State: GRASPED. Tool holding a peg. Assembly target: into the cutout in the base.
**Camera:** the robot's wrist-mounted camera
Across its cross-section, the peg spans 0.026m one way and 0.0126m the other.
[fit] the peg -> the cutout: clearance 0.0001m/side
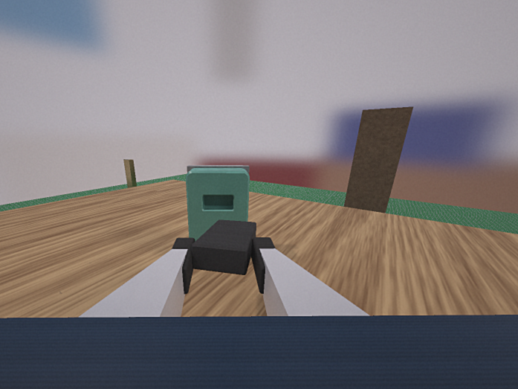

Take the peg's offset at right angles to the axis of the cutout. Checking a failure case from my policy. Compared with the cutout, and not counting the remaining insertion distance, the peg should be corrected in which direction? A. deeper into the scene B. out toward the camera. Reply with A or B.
B

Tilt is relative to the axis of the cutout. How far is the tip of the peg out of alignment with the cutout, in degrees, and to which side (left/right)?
13 degrees, right

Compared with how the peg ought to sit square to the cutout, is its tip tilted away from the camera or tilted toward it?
Away from the camera

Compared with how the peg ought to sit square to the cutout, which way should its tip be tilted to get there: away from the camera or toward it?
Toward it

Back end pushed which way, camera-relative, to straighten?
Away from the camera.

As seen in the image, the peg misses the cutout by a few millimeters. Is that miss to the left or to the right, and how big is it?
To the right, 13.1 mm
